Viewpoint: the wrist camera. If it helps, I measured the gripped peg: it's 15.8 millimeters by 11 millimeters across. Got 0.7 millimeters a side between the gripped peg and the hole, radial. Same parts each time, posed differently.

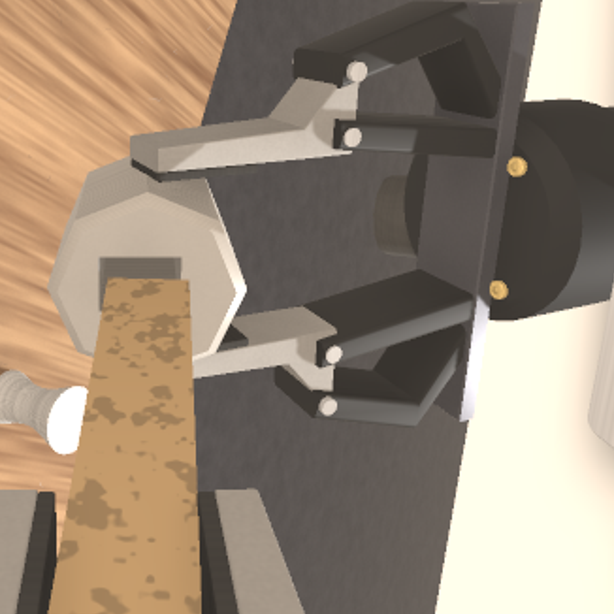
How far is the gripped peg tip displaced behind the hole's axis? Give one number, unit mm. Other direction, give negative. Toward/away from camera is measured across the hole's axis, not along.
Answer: 0.4
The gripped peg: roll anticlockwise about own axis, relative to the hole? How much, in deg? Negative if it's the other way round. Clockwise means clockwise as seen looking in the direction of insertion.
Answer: 0
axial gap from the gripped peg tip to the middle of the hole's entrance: 7.8 mm

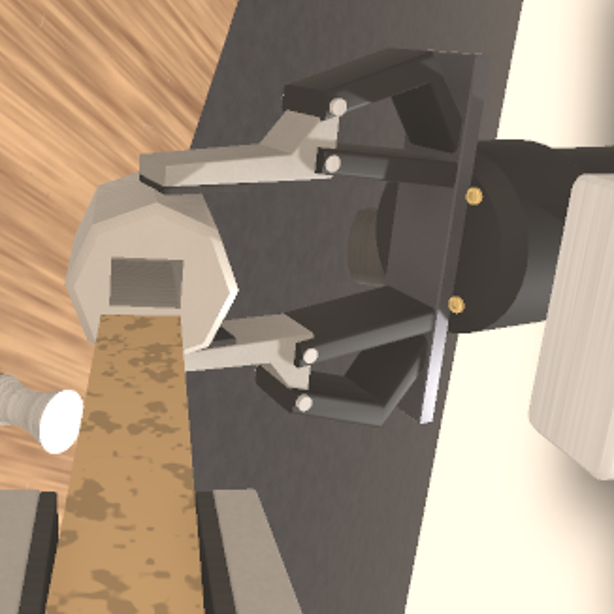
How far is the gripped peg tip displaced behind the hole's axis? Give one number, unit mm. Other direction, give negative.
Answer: 1.2
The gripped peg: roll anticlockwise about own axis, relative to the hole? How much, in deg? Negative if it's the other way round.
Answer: 3
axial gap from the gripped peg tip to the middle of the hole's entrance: 28.6 mm

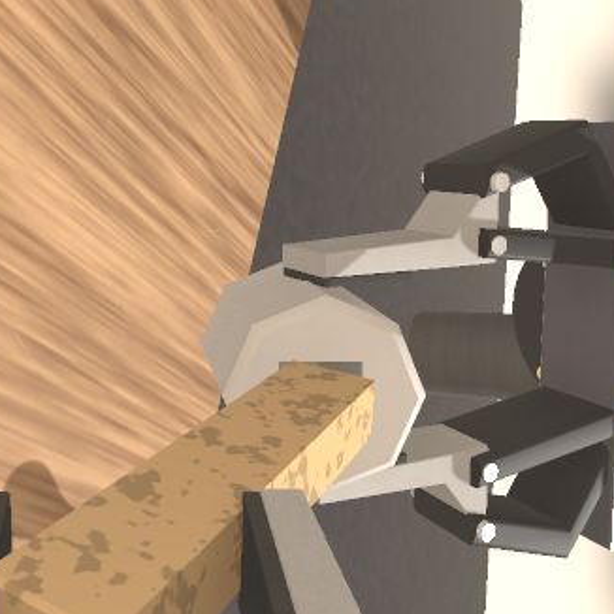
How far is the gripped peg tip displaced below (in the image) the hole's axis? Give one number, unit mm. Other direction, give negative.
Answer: -2.4
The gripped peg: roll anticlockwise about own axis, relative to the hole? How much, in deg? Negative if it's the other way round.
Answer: -3
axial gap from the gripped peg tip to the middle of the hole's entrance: 10.3 mm

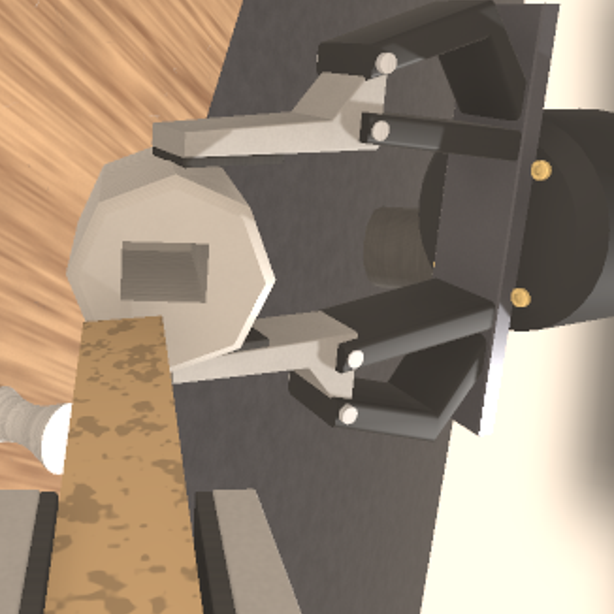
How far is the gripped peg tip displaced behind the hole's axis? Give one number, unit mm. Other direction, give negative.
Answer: 14.1
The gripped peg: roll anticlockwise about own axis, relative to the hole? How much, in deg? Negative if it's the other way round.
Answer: 7
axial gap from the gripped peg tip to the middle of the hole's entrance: 0.4 mm

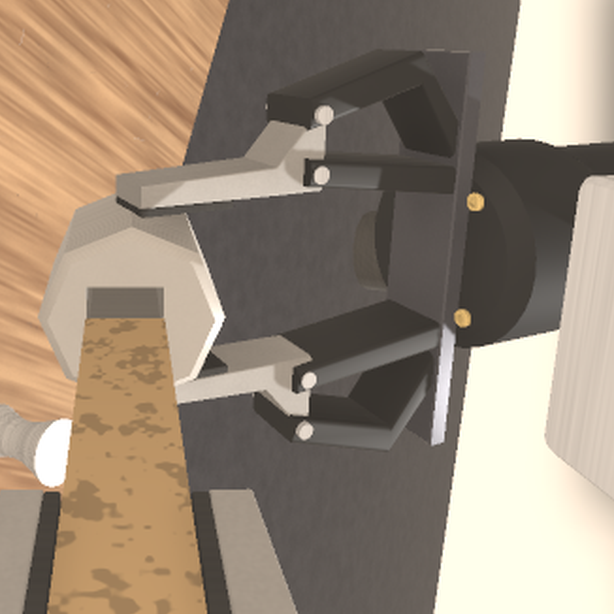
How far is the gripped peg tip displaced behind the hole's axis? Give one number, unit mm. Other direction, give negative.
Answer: 0.0
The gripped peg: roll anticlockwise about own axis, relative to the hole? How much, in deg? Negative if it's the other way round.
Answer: 0
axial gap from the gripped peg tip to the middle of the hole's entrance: 15.5 mm

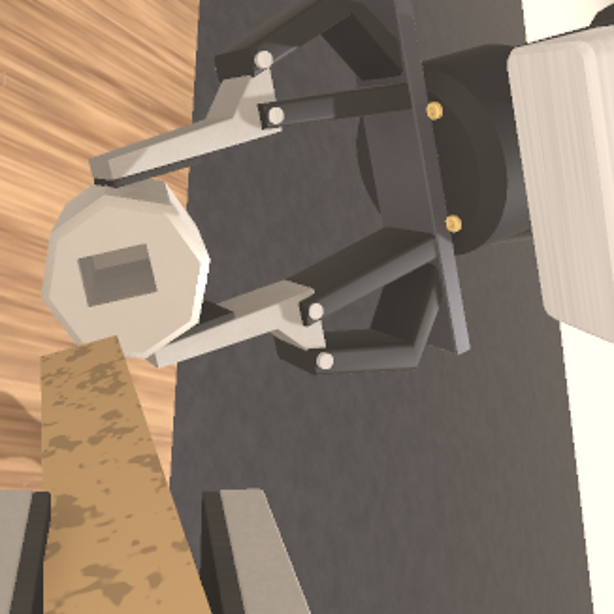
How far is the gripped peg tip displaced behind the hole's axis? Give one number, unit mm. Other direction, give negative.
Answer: 12.2
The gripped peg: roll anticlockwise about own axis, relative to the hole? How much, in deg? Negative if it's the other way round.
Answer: 1
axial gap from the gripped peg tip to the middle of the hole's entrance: 29.3 mm

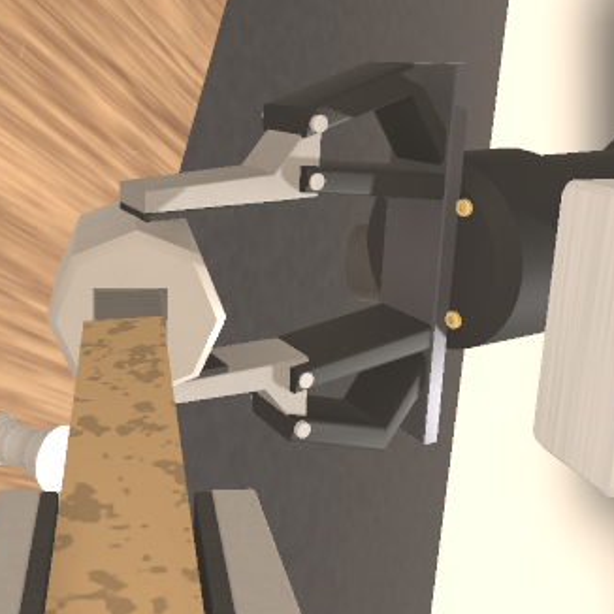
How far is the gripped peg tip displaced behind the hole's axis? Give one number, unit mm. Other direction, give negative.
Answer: -2.1
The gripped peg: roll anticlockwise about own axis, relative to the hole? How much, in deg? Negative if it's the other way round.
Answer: 4
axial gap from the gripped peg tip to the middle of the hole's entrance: 21.6 mm
